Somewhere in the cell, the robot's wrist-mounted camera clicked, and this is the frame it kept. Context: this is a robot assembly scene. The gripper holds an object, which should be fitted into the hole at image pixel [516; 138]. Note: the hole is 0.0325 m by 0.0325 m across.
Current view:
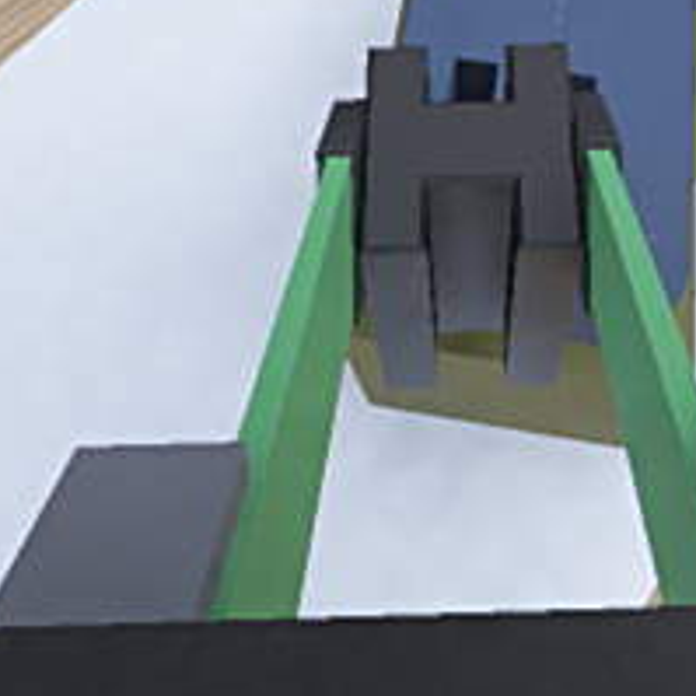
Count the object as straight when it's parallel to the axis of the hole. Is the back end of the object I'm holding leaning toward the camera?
No.

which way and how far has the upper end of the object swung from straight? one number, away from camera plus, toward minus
+5°

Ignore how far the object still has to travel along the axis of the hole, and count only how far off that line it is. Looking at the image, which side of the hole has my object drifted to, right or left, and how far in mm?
Left, 8.3 mm

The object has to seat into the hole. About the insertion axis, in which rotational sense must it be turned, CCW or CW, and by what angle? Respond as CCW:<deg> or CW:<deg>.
CW:10

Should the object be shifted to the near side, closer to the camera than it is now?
No
